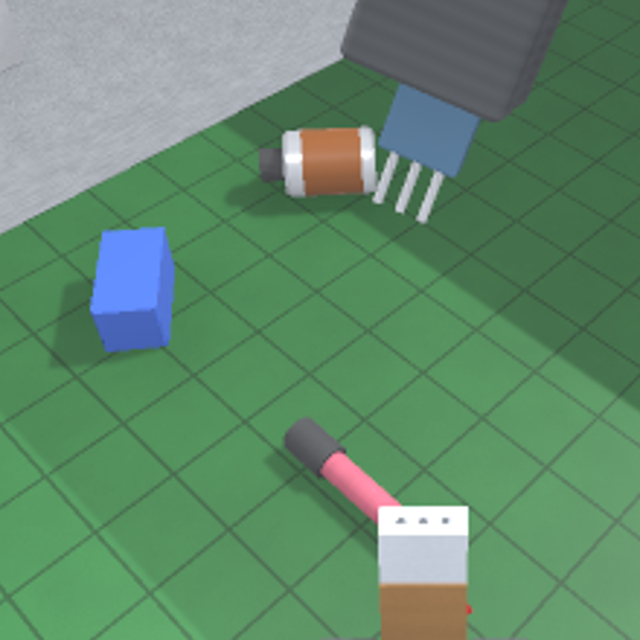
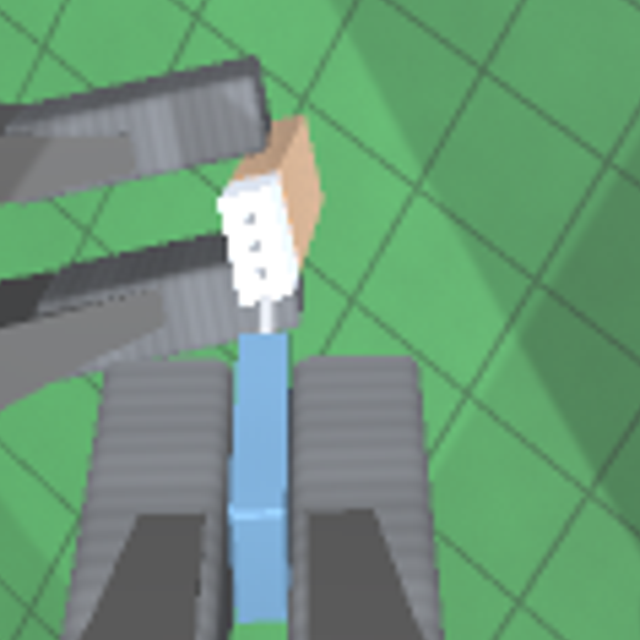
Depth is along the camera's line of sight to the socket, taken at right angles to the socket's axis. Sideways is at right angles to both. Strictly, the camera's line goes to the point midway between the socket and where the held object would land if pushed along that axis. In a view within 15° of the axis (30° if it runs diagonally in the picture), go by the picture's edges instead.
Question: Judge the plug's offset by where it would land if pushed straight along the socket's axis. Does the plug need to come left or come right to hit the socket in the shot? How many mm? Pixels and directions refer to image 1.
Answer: Right, 2 mm

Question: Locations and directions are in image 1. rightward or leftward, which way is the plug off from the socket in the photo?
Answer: leftward

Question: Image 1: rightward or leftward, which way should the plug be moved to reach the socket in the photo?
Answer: rightward

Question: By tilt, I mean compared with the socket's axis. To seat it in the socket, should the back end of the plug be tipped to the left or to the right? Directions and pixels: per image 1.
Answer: left

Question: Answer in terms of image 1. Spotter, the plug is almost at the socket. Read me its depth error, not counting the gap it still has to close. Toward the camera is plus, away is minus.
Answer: -6 mm
